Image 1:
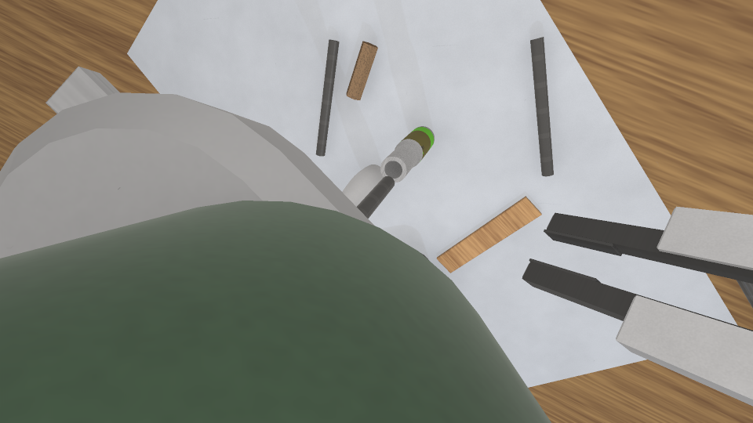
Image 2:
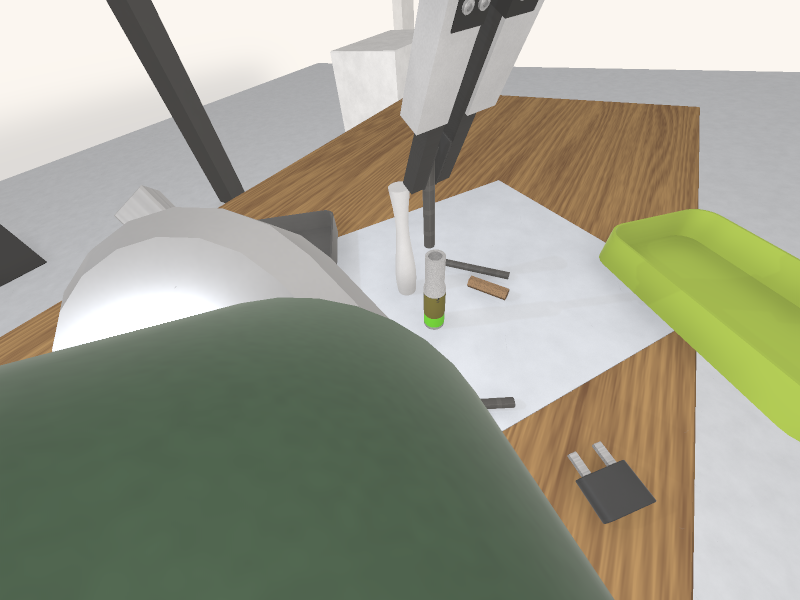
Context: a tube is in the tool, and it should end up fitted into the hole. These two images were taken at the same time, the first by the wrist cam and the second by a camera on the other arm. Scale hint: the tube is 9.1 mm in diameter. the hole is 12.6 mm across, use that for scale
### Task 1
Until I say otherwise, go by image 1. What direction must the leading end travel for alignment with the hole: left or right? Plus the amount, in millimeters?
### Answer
0 mm
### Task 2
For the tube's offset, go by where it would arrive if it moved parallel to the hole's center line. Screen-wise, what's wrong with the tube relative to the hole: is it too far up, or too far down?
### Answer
It's too far down on the screen.
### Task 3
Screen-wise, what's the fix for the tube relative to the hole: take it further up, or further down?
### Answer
Take it further up on the screen.
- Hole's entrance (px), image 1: [393, 169]
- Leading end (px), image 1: [388, 182]
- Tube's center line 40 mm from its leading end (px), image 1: [367, 207]
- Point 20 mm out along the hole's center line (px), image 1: [384, 179]
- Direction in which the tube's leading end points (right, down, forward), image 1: [0.32, -0.41, 0.85]
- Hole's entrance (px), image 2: [435, 256]
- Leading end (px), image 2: [429, 245]
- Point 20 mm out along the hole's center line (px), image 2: [435, 237]
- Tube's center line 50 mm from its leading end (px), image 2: [428, 189]
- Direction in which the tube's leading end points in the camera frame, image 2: [0.11, 0.66, 0.75]
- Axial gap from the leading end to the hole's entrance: 11 mm
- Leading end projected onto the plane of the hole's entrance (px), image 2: [429, 255]
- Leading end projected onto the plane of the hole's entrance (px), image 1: [392, 177]
